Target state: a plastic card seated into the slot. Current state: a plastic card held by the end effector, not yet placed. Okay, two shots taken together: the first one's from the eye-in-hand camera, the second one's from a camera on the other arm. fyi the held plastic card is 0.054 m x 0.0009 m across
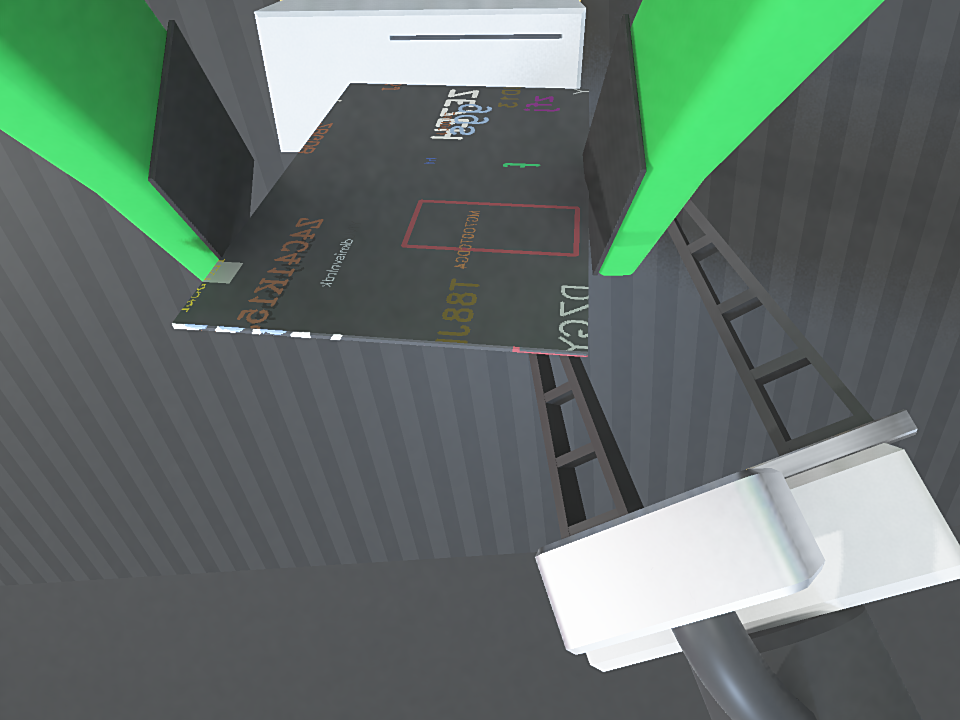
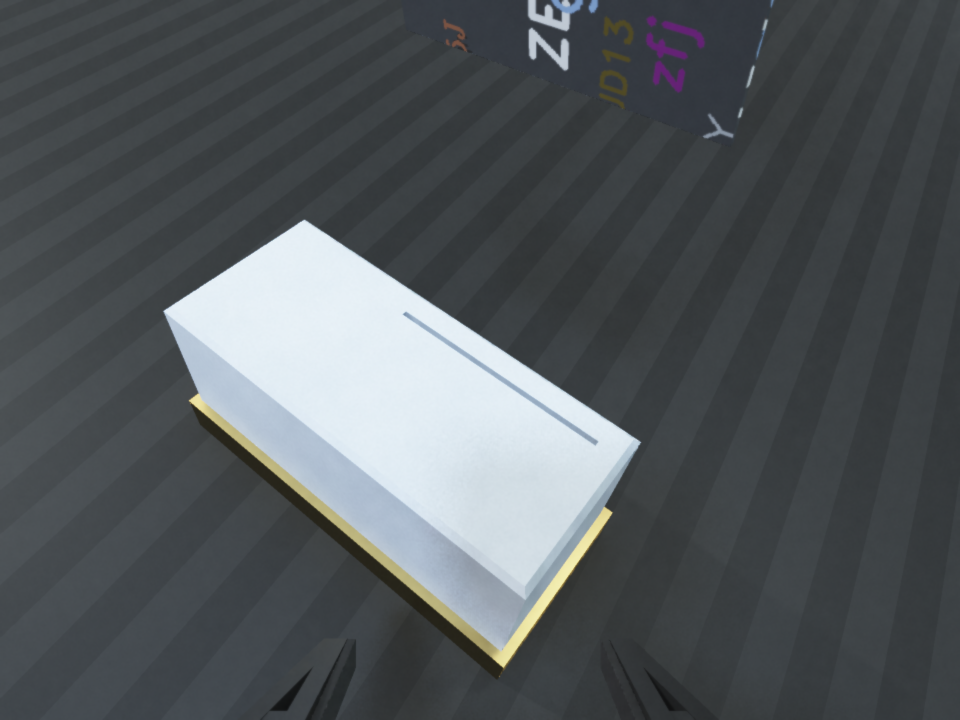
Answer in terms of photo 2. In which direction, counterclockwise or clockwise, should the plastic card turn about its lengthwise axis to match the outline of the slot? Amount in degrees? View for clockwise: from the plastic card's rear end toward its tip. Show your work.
Across its tip, its midline runs from (414, 31) to (720, 142)
Matched to the slot, that would run from (414, 31) to (720, 142)
So it's rolled about 0°
=> 0°
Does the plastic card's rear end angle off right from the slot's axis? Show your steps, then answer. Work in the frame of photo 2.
Tip at (550, 81)
10 mm back along its center line: (551, 10)
If it were straight, that would be at (564, 8)
The difference has a component of 12.6 px left
At about 7.78 px/mm, that's 12.6 / 7.78 = 1.6 mm
Its rear end leans asin(1.6 / 10) = 9° that way, so its tip points right
=> No
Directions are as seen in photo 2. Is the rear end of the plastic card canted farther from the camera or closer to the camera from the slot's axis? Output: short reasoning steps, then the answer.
Tip at (550, 81)
10 mm back along its center line: (551, 10)
If it were straight, that would be at (564, 8)
The difference has a component of 2.7 px closer to the camera
At about 3.59 px/mm, that's 2.7 / 3.59 = 0.8 mm
Its rear end leans asin(0.8 / 10) = 5° that way, so its tip points farther from the camera
=> Closer
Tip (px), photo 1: (467, 87)
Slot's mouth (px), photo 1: (475, 37)
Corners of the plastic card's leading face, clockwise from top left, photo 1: (356, 82), (582, 88), (582, 92), (356, 86)
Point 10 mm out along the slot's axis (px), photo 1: (474, 42)
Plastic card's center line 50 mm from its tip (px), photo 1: (425, 198)
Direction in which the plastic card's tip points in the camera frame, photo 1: [0.13, -0.68, 0.72]
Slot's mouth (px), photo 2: (495, 374)
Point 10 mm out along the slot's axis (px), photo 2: (500, 347)
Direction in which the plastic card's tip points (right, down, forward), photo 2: [0.08, 0.57, 0.82]
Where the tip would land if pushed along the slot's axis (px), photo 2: (494, 374)
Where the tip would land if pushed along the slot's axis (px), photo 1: (475, 37)
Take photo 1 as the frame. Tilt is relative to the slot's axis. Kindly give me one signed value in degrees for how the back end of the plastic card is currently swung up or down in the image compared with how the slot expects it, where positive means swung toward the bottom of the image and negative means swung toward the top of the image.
+8°
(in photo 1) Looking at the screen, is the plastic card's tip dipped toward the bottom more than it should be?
No
